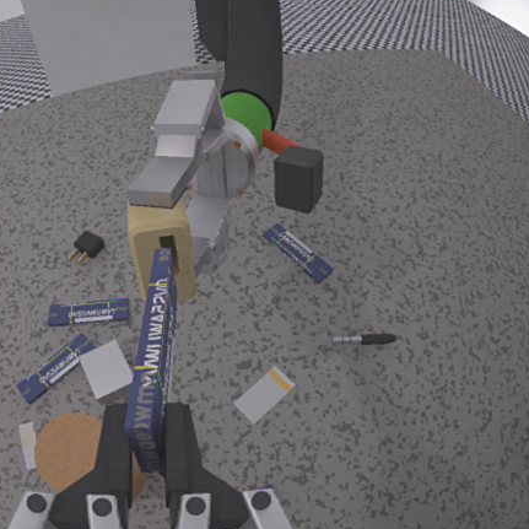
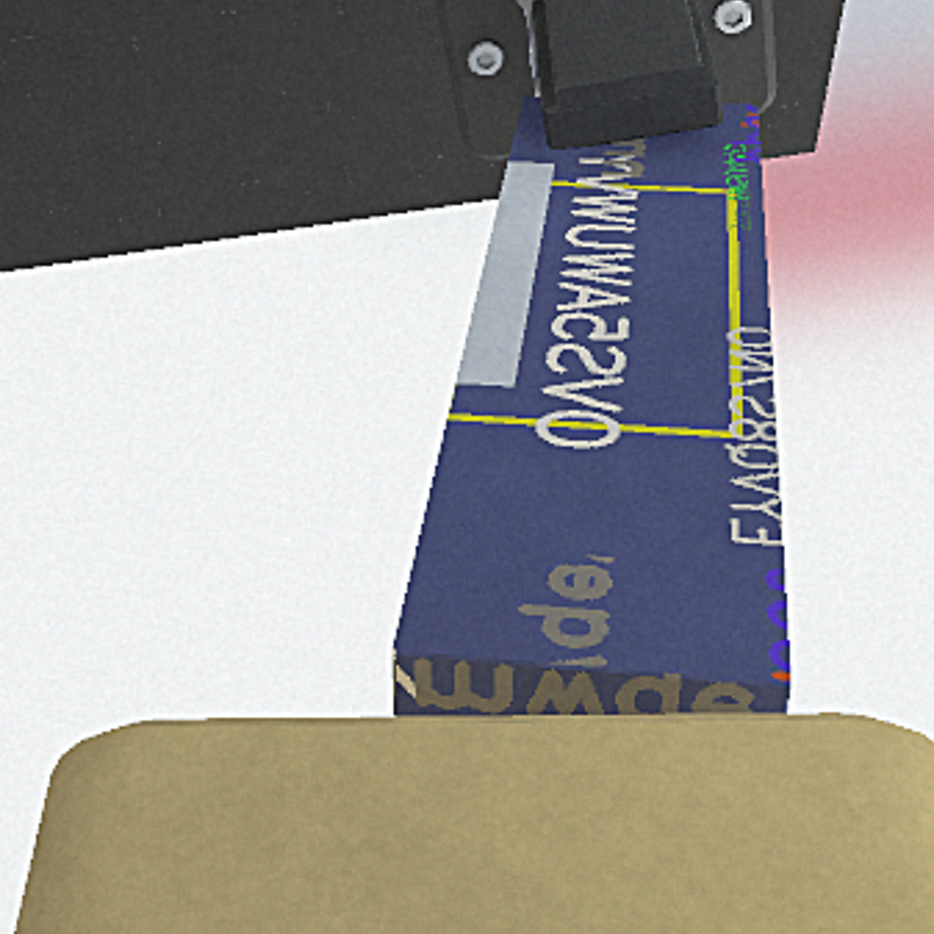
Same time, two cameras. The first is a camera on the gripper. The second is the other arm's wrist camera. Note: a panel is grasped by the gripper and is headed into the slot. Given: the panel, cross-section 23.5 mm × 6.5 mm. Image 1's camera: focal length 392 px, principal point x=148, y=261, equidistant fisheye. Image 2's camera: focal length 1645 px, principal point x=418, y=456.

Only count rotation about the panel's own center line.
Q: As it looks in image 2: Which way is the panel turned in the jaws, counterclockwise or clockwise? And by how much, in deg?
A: 9.0° clockwise
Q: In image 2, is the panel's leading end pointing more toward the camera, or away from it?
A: Toward
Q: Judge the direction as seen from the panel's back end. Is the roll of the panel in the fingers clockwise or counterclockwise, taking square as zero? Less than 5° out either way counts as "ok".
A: Counterclockwise
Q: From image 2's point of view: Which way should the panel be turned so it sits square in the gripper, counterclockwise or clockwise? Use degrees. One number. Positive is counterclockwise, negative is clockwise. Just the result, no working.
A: 9.0
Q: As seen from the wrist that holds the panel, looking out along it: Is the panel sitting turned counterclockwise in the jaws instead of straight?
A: Yes
